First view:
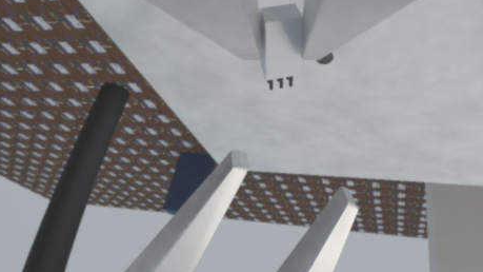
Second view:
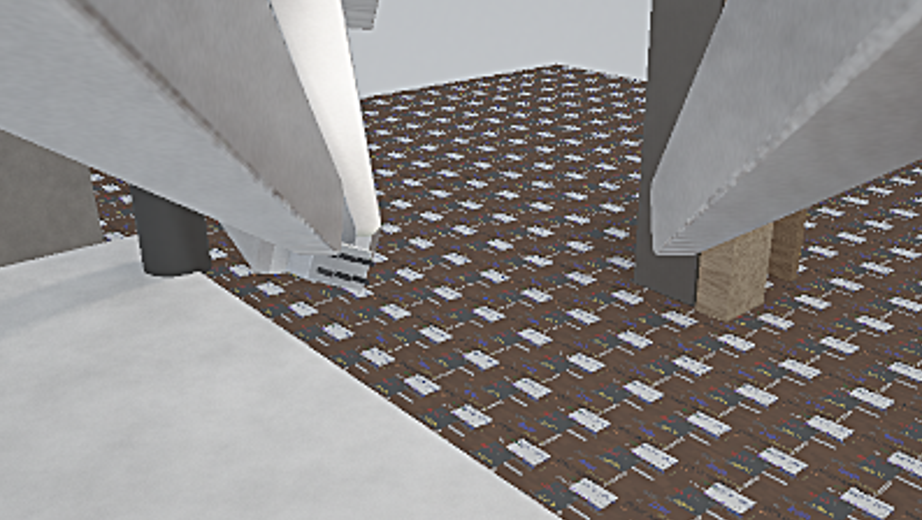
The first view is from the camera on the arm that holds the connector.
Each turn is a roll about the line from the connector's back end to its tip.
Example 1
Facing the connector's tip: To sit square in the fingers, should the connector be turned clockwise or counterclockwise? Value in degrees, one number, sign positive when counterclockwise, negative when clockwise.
15
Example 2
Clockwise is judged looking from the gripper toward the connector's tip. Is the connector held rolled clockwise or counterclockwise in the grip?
Counterclockwise
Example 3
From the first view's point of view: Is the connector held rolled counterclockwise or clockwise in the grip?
Counterclockwise
